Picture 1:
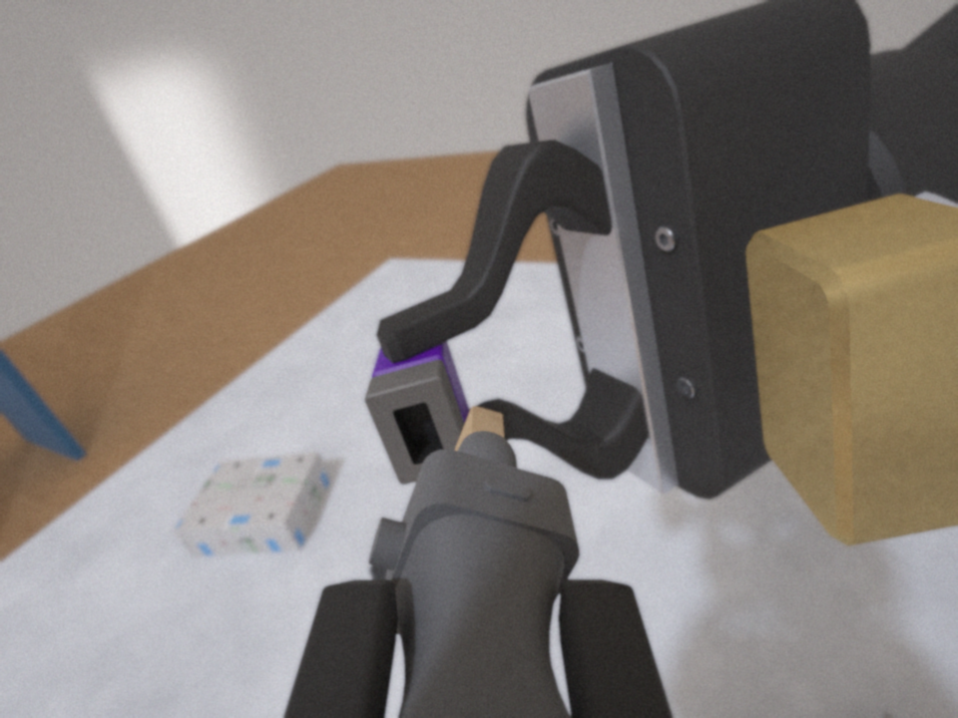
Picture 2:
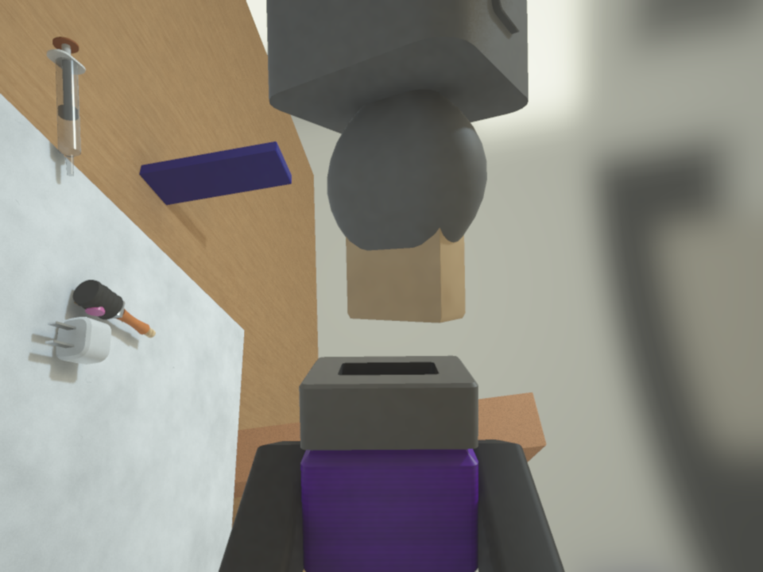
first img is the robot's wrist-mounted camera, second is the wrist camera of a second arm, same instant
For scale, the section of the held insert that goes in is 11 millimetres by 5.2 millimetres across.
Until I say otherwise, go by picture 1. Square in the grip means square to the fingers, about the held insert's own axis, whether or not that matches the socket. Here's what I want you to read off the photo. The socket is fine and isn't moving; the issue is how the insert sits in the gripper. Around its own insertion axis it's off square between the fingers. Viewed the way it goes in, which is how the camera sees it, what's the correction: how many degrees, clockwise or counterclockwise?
19 degrees counterclockwise
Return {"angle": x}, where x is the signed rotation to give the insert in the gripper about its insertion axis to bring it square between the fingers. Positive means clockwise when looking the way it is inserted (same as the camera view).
{"angle": -19}
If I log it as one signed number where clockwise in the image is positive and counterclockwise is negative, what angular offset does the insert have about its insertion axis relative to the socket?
35°
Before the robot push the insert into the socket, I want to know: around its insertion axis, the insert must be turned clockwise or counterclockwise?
Counterclockwise
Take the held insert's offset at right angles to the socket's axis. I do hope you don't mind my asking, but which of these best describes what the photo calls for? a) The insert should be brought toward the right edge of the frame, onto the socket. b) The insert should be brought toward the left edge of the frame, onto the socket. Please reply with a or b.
b
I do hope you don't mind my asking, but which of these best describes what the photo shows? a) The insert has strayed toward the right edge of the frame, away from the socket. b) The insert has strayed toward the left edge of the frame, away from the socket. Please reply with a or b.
a
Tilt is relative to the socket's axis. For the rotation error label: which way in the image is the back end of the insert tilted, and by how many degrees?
Left, 2°
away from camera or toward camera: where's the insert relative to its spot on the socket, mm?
toward camera, 5.1 mm
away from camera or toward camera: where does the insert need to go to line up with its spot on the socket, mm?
away from camera, 5.1 mm
